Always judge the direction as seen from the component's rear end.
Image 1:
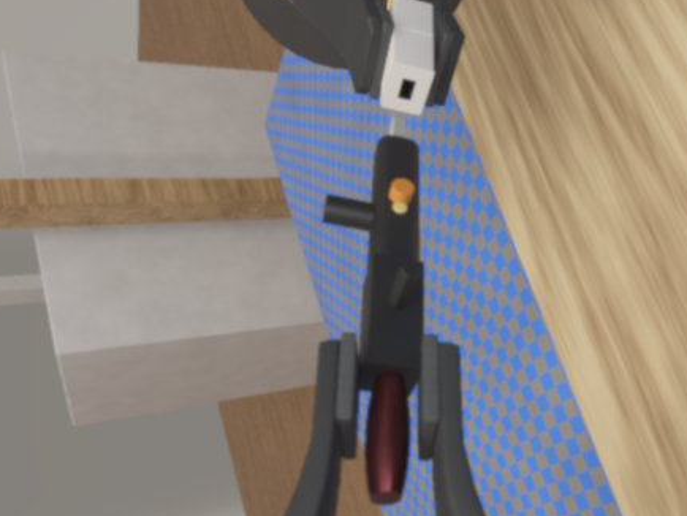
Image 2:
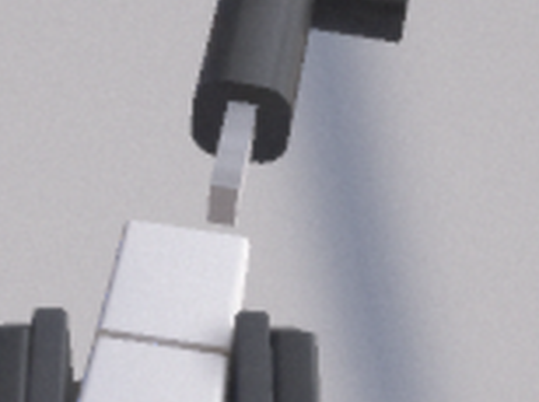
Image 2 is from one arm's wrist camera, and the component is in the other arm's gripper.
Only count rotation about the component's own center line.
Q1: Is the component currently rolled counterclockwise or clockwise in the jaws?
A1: Clockwise
